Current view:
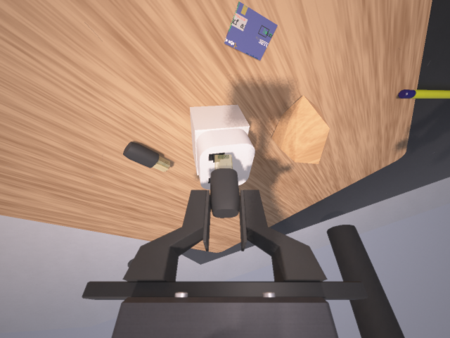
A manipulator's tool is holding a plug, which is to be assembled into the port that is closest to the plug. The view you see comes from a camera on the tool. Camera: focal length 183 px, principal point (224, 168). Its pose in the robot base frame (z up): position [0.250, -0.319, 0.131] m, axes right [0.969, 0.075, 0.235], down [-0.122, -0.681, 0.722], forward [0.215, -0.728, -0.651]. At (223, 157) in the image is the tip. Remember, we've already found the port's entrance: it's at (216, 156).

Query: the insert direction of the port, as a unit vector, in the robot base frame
[0.00, 0.00, -1.00]

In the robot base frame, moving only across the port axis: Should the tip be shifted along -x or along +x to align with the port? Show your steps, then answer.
Move right ≈ -4.4 mm, along [0.96, 0.27, 0.00]
Move farther from the camera ≈ 2.0 mm, along [0.27, -0.96, 0.00]
x: -4.4 × 0.96 + 2.0 × 0.27 = -3.7 mm
So: -x

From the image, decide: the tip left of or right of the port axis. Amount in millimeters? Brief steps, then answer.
Tip at (223, 157), port at (216, 156)
Gap along the axis ≈ 4.9 mm
Pushed straight in, it lands at (221, 153)
Its miss has a component of 5.9 px right
Scale that way ≈ 1.36 px/mm
Offset = 5.9 / 1.36 = 4.3 mm
So: Right, 4.3 mm

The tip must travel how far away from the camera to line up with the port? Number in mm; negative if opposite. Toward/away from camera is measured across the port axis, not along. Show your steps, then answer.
Tip at (223, 157), port at (216, 156)
Gap along the axis ≈ 4.9 mm
Pushed straight in, it lands at (221, 153)
Its miss has a component of 1.9 px closer to the camera
Scale that way ≈ 0.97 px/mm
Offset = 1.9 / 0.97 = 2.0 mm
So: 2.0

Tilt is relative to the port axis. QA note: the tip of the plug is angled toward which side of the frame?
Right

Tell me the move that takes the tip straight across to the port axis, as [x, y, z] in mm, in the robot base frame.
[-3.7, -3.1, 0.0]
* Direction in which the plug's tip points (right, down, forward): [-0.03, -0.77, 0.63]
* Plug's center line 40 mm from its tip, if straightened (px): (239, 205)
